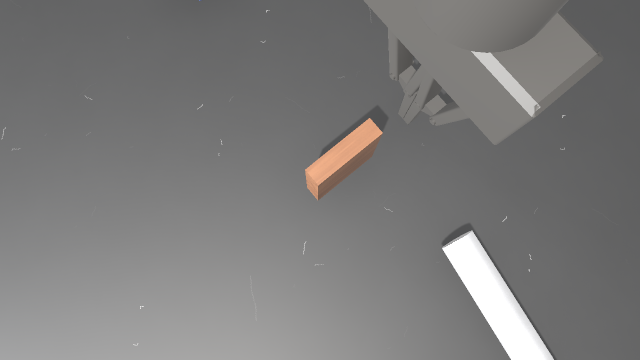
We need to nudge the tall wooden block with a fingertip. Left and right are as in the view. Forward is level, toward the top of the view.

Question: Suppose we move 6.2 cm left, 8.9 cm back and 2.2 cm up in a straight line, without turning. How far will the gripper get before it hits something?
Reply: About 3.4 cm
